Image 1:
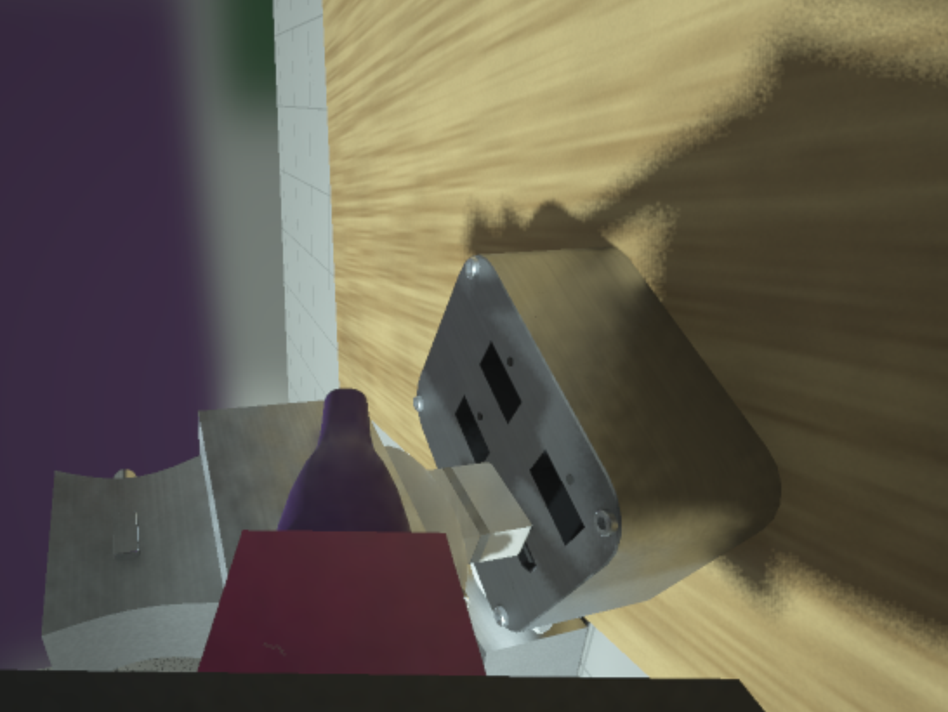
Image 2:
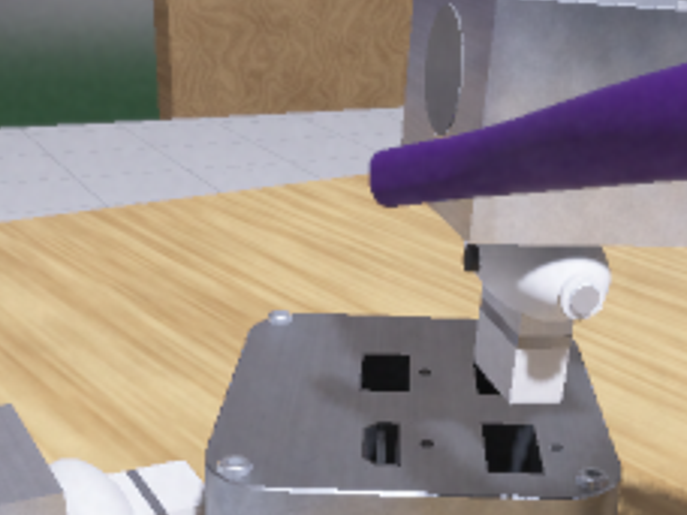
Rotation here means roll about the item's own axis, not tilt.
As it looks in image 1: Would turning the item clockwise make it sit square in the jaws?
No

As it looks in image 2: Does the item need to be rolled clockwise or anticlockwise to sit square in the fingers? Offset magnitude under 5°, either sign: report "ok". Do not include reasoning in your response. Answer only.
Anticlockwise

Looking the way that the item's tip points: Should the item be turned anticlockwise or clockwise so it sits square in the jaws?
Anticlockwise

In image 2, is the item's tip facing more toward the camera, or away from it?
Away

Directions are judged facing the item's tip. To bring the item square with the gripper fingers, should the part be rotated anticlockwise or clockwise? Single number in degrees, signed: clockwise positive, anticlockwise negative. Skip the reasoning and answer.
+20
